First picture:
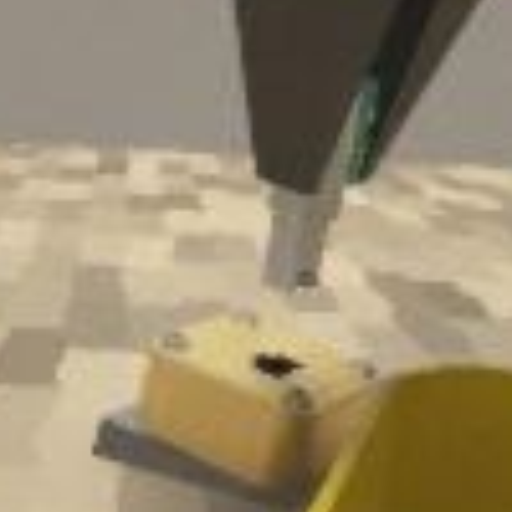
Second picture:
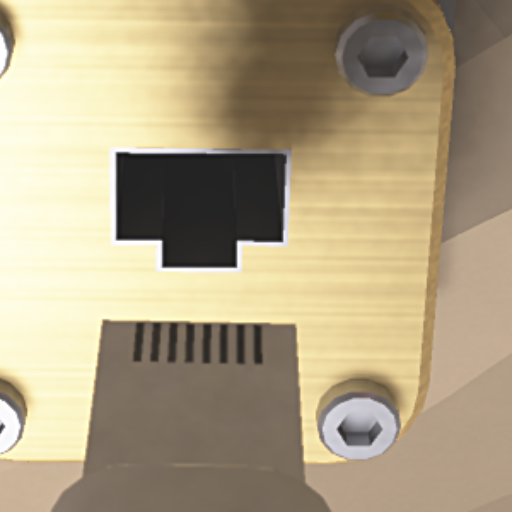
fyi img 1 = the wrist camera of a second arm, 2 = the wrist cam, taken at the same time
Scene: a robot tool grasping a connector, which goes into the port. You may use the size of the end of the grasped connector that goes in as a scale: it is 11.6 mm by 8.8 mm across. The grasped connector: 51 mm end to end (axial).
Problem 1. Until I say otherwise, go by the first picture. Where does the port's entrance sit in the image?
(277, 366)
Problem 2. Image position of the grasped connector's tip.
(290, 285)
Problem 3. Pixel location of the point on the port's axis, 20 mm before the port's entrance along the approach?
(300, 277)
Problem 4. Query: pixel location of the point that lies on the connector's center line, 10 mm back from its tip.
(298, 238)
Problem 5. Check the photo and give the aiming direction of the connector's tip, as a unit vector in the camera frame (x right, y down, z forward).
[-0.16, 0.96, 0.23]
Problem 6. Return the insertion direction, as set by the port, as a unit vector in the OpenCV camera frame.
[-0.23, 0.93, 0.29]
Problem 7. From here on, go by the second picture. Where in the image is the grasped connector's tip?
(198, 362)
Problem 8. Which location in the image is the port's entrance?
(200, 197)
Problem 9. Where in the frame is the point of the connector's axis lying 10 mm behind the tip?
(194, 483)
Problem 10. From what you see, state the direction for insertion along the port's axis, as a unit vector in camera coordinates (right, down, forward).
[-0.01, -0.36, 0.93]
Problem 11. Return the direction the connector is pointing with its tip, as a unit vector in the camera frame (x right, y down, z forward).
[0.01, -0.45, 0.90]
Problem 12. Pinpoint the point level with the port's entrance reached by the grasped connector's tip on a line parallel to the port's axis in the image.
(198, 219)
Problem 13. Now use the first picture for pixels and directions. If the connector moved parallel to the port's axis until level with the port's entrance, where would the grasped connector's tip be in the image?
(270, 362)
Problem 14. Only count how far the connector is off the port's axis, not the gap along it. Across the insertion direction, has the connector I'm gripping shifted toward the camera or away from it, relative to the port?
It has shifted away from the camera.
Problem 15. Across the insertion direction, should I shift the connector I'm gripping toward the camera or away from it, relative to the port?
I should shift it toward the camera.
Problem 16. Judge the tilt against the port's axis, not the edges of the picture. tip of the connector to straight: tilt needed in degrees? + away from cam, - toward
+3°
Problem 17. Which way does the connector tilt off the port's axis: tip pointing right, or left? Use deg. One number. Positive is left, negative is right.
-4
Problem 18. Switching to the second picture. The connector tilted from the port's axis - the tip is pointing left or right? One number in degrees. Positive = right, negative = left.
1
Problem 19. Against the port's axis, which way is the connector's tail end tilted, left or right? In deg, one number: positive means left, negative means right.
1
